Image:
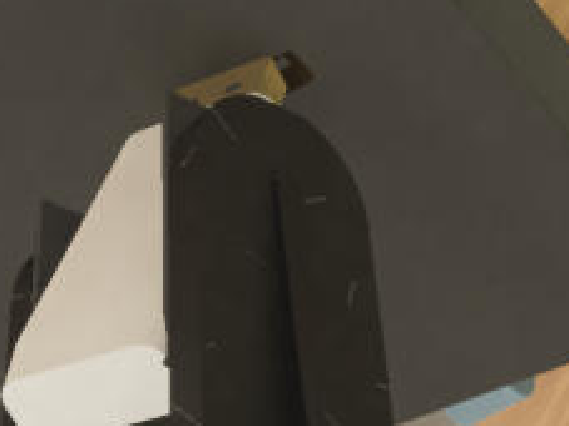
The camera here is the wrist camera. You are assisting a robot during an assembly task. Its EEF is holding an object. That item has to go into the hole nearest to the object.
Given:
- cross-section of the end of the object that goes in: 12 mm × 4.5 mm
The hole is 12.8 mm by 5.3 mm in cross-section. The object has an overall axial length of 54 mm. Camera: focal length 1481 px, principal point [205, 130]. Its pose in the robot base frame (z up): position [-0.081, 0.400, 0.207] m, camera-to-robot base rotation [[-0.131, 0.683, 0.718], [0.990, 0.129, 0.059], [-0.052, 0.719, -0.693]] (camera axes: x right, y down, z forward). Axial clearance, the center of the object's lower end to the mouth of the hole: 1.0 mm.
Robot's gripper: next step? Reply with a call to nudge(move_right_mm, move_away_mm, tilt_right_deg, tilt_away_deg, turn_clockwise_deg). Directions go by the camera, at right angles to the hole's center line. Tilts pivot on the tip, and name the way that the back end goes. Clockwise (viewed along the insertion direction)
nudge(2.9, 0.7, 10, 16, -8)
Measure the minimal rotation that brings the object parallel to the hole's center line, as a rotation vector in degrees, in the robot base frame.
[-12, 14, 0]
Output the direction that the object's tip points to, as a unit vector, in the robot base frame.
[0.24, 0.21, -0.95]
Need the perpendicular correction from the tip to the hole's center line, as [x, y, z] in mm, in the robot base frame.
[0.4, 3.0, 0.0]
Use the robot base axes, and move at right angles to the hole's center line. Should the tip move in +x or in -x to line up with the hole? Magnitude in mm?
0.4 mm +x
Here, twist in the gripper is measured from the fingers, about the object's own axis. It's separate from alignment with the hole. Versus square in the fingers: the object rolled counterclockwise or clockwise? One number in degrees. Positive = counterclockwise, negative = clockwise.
-20.8
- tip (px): [231, 88]
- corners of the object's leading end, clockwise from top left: [176, 88], [270, 54], [288, 88], [194, 121]
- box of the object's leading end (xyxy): [176, 54, 288, 121]
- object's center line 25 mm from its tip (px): [178, 207]
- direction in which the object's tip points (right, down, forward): [0.22, -0.49, 0.84]
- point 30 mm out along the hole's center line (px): [249, 301]
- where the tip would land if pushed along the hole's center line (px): [232, 81]
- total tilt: 18.6°
